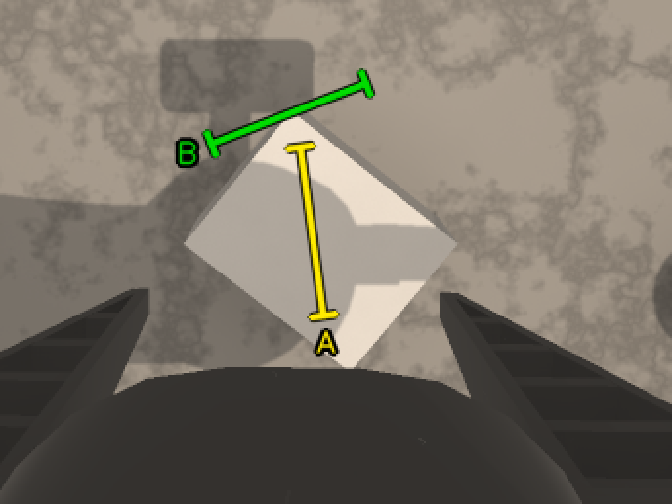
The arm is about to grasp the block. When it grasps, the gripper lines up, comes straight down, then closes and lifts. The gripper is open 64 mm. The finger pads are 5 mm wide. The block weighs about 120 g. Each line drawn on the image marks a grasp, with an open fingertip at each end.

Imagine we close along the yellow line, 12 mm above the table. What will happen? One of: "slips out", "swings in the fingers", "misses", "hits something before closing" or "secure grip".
hits something before closing
